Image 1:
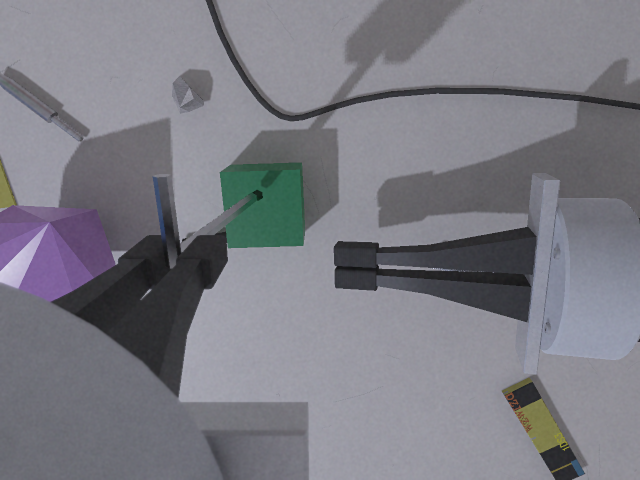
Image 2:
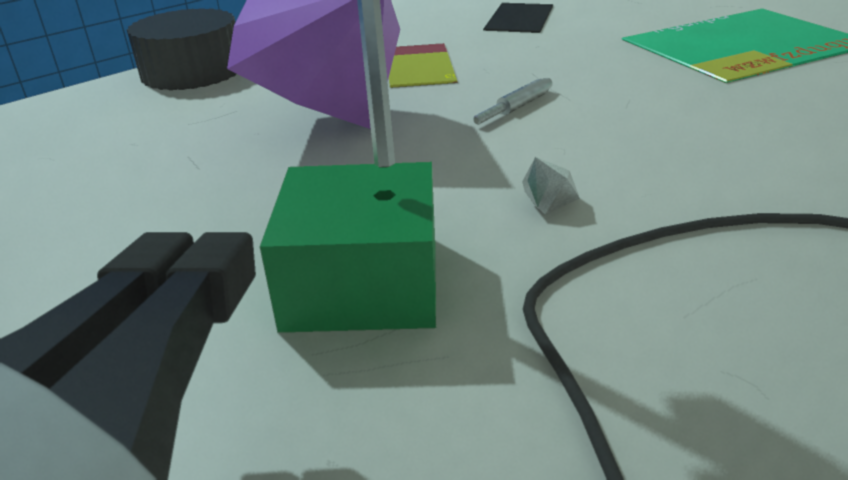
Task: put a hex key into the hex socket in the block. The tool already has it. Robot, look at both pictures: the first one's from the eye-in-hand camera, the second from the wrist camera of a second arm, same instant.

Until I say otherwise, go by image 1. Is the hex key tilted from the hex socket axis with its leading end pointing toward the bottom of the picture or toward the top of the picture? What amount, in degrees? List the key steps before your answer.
Leading end at (252, 197)
50 mm back along its center line: (209, 230)
If it were straight, that would be at (232, 225)
The difference has a component of 4.9 px toward the bottom of the picture
At about 2.47 px/mm, that's 4.9 / 2.47 = 2.0 mm
Its tail end leans asin(2.0 / 50) = 2° that way, so its leading end points toward the top of the picture
Answer: Up, 2 degrees
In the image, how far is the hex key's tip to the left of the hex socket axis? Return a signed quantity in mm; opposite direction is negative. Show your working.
Leading end at (252, 197), hex socket at (257, 195)
Gap along the axis ≈ 8.2 mm
Pushed straight in, it lands at (254, 194)
Its miss has a component of 2.6 px to the left
Scale that way ≈ 1.92 px/mm
Offset = 2.6 / 1.92 = 1.4 mm
Answer: 1.4
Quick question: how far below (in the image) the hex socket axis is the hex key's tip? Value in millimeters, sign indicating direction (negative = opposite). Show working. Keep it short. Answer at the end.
Leading end at (252, 197), hex socket at (257, 195)
Gap along the axis ≈ 8.2 mm
Pushed straight in, it lands at (254, 194)
Its miss has a component of 1.2 px toward the top of the picture
Scale that way ≈ 1.89 px/mm
Offset = 1.2 / 1.89 = 0.6 mm
Answer: -0.6
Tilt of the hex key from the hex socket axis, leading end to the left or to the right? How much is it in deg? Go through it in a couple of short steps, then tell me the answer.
Leading end at (252, 197)
50 mm back along its center line: (209, 230)
If it were straight, that would be at (232, 225)
The difference has a component of 23.6 px to the left
At about 2.57 px/mm, that's 23.6 / 2.57 = 9.2 mm
Its tail end leans asin(9.2 / 50) = 11° that way, so its leading end points to the right
Answer: Right, 11 degrees
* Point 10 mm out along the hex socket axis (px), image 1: (254, 199)
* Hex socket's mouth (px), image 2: (384, 195)
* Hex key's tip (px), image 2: (385, 165)
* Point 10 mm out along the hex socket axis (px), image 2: (381, 161)
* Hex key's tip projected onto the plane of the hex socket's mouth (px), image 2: (387, 192)
